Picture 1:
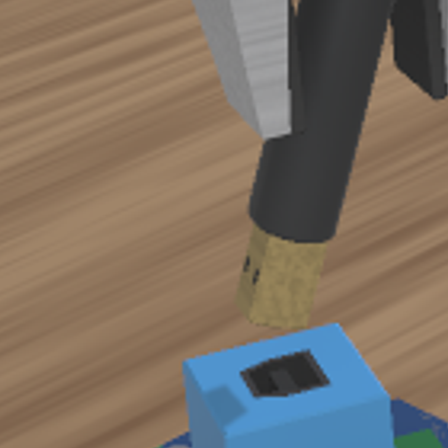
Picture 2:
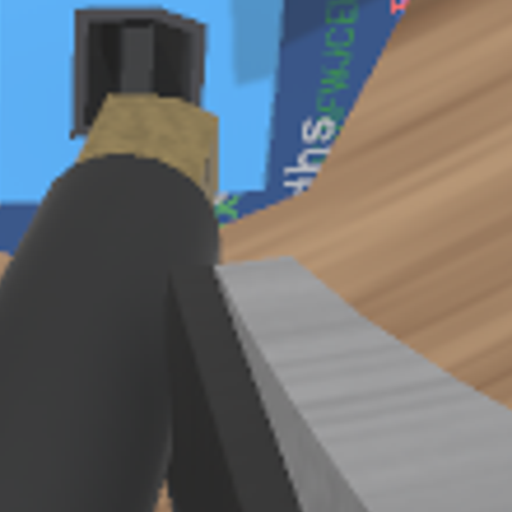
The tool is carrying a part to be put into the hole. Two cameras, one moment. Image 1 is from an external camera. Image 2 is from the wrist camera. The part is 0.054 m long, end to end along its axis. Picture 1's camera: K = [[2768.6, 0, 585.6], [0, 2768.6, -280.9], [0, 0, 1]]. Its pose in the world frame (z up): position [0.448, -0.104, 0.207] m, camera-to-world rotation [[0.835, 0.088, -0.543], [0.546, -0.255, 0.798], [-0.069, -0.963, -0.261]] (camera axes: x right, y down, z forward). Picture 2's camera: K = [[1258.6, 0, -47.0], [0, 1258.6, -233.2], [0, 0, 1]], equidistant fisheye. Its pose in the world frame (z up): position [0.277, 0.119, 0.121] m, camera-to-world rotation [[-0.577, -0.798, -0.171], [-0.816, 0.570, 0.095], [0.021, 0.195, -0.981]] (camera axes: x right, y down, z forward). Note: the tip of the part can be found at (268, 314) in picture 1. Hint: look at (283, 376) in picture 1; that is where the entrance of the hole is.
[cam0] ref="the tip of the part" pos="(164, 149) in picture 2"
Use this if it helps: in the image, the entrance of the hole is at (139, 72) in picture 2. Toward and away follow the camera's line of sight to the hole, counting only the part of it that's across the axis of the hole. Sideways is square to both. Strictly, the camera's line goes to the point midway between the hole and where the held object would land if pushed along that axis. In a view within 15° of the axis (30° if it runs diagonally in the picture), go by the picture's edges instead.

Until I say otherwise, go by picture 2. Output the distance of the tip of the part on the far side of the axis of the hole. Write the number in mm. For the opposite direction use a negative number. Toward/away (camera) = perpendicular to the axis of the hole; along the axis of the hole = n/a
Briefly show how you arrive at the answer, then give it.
Picture 2: leading end at (164, 149), hole at (139, 72)
Picture 1: leading end at (268, 314), hole at (283, 376)
Let g be the gap along the axis, d the offset away from picture 2's camera, and s the offset to the right in picture 2
s ≈ -0.2 mm
In picture 2 it looks 5.4 mm out along the axis: 0.45 g + 0.89 d = 5.4
In picture 1 it looks 7.6 mm out along the axis: 0.88 g + 0.39 d - 0.26 s = 7.6
Solving: g = 7.6 mm, d = 2.2 mm
Answer: 2.2

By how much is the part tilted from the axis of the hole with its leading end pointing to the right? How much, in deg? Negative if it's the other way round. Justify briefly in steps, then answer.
Leading end at (164, 149)
30 mm back along its center line: (53, 435)
If it were straight, that would be at (273, 449)
The difference has a component of 200.7 px to the left
At about 21.95 px/mm, that's 200.7 / 21.95 = 9.1 mm
Its back end leans asin(9.1 / 30) = 18° that way, so its leading end points to the right
Answer: 18

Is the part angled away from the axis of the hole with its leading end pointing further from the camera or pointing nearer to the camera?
Further
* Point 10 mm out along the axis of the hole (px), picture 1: (275, 303)
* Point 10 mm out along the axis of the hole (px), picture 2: (163, 138)
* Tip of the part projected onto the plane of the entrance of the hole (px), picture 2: (145, 99)
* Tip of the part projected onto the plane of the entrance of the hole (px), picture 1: (274, 369)

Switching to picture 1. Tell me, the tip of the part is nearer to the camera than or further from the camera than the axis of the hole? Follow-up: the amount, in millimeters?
2.0 mm further

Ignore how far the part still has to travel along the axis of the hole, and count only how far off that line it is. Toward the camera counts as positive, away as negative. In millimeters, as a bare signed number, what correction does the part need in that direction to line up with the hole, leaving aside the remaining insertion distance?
2.0
